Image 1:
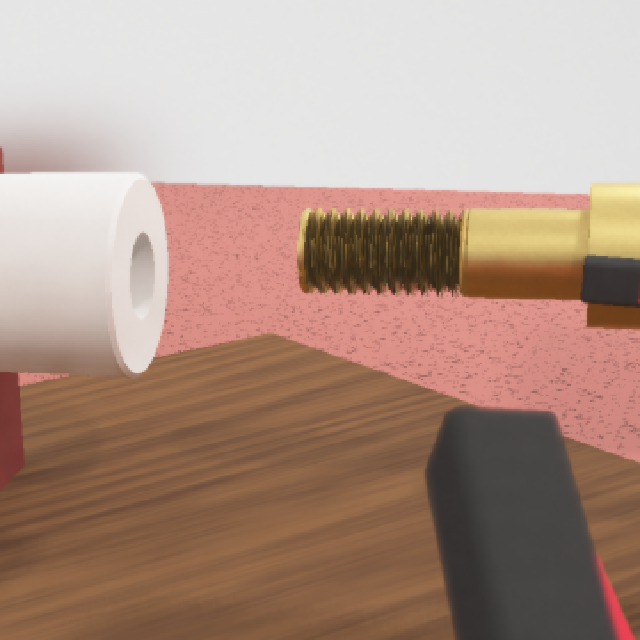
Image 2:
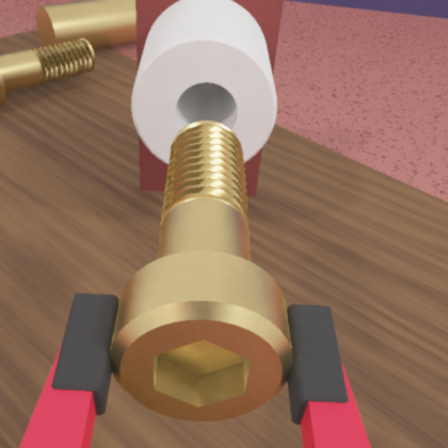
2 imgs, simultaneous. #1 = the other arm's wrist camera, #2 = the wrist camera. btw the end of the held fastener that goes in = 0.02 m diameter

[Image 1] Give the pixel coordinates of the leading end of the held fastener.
(304, 250)
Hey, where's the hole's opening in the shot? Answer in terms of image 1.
(142, 275)
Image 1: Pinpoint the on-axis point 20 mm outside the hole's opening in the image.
(225, 277)
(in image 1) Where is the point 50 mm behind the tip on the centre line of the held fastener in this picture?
(535, 254)
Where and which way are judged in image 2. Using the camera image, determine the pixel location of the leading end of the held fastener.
(206, 152)
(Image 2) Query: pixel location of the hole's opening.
(206, 112)
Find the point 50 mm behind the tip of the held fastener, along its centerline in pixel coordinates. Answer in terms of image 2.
(203, 276)
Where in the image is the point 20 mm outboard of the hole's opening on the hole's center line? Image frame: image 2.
(205, 142)
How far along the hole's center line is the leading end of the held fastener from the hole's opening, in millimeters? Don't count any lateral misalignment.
38.5 mm
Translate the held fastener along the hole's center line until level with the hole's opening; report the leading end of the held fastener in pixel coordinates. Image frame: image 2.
(207, 93)
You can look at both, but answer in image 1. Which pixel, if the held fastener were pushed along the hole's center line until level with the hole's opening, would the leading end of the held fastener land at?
(141, 248)
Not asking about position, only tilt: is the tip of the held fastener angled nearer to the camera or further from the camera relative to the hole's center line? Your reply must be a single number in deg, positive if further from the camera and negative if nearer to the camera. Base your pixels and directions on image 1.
0.0
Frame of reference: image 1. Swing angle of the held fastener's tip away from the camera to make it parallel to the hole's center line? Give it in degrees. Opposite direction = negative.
0.0
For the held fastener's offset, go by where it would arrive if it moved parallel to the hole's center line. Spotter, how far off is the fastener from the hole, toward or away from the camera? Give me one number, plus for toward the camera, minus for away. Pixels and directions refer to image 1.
+1.5 mm
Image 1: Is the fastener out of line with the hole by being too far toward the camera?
Yes
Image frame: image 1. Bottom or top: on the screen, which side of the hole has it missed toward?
top
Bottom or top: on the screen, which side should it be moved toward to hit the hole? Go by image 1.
bottom
